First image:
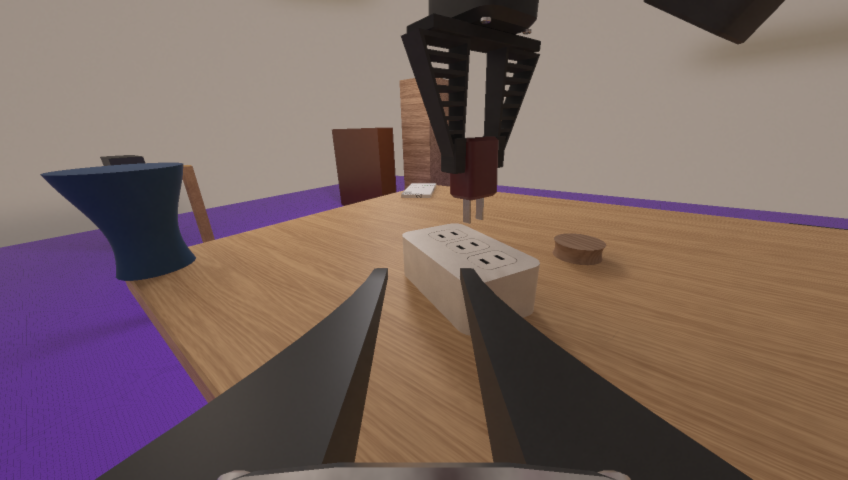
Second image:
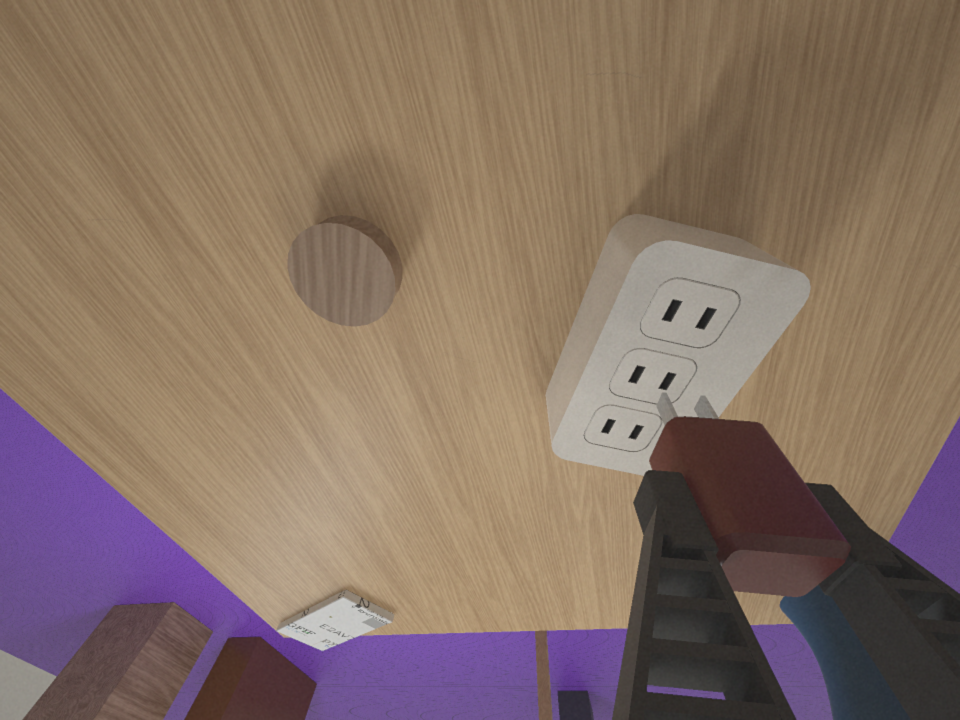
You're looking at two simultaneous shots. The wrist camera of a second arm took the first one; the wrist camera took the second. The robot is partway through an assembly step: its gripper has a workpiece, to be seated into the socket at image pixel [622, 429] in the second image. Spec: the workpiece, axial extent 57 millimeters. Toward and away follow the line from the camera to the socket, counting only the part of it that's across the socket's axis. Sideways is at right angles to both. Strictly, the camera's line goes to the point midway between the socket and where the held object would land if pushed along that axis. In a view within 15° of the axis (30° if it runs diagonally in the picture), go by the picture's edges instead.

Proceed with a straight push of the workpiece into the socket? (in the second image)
No. Swing the workpiece's tail end 2° towards the camera, pivoting on its tip. Roll it 10° clockwise, as seen from its tail end. Move the workpiece 23 mm left and 26 mm away from the camera. Then slide it straight in.
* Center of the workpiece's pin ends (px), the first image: [473, 221]
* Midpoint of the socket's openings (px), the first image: [447, 234]
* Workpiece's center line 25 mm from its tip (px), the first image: [473, 186]
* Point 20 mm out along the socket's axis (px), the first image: [448, 211]
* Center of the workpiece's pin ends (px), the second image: [680, 400]
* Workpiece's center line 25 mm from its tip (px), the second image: [710, 459]
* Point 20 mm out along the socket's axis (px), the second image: [634, 465]
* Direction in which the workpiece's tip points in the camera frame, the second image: [0.07, -0.59, 0.80]
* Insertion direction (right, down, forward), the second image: [0.07, -0.55, 0.83]
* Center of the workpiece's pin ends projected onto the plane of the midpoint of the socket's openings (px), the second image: [659, 365]
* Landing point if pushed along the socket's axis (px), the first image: [472, 248]

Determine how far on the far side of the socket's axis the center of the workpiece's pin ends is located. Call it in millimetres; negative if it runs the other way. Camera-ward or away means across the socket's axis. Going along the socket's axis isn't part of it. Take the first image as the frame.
-29

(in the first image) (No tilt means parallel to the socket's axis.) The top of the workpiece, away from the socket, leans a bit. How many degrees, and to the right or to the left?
2° to the left
